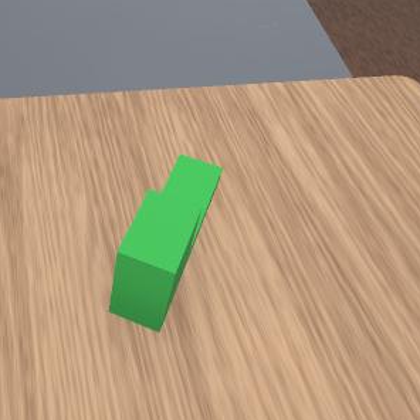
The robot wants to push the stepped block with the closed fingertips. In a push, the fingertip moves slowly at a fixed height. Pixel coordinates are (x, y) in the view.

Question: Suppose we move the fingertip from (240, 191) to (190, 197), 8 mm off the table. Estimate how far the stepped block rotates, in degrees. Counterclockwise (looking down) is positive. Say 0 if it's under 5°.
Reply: 21

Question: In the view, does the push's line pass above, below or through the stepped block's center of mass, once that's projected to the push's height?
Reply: Above it

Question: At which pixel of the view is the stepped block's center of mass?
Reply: (163, 243)

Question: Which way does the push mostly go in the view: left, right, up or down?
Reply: left
